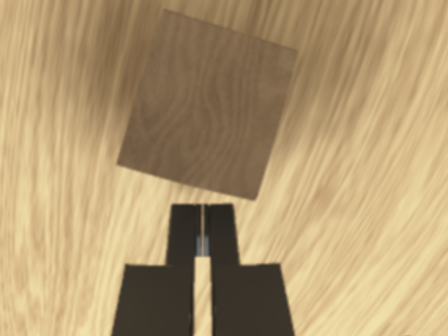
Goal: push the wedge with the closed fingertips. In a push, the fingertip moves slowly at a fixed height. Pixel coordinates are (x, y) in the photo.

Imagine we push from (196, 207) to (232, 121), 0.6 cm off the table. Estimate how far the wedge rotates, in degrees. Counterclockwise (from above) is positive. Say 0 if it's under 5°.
26
